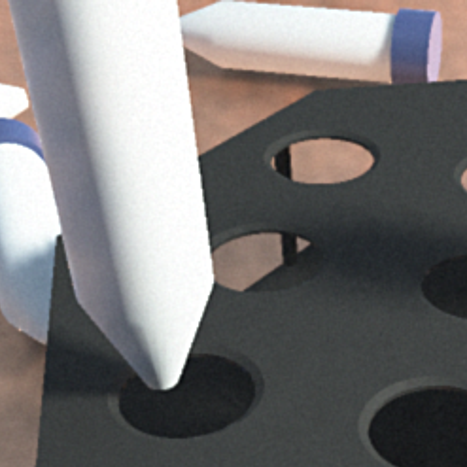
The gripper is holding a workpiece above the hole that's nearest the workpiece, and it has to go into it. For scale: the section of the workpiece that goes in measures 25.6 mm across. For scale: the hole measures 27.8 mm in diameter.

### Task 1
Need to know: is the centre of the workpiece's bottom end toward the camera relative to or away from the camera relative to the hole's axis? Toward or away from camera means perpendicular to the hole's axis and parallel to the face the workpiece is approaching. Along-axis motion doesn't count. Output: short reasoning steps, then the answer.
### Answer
Tip at (162, 380), hole at (186, 390)
Gap along the axis ≈ 1.8 mm
Pushed straight in, it lands at (163, 387)
Its miss has a component of 6.5 px away from the camera
Scale that way ≈ 2.99 px/mm
Offset = 6.5 / 2.99 = 2.2 mm
=> Away

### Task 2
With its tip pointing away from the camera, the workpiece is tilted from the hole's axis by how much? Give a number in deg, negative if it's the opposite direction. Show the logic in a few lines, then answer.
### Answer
If it were straight, the workpiece would be seen about 53° from end-on
It's seen about 53° from end-on
Its back end leans 53 - 53 = 0°
=> 0

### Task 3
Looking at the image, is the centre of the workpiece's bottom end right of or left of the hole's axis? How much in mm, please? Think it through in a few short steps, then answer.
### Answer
Tip at (162, 380), hole at (186, 390)
Gap along the axis ≈ 1.8 mm
Pushed straight in, it lands at (163, 387)
Its miss has a component of 22.4 px left
Scale that way ≈ 5.01 px/mm
Offset = 22.4 / 5.01 = 4.5 mm
=> 4.5 mm left
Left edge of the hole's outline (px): (117, 400)
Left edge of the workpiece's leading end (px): (146, 382)
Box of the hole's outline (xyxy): [116, 349, 254, 434]
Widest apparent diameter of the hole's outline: 139 px
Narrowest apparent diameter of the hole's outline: 83 px
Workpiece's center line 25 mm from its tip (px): (143, 275)
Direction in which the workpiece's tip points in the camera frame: [-0.01, 0.75, 0.66]
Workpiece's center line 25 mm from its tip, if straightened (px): (143, 275)
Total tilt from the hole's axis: 0 degrees
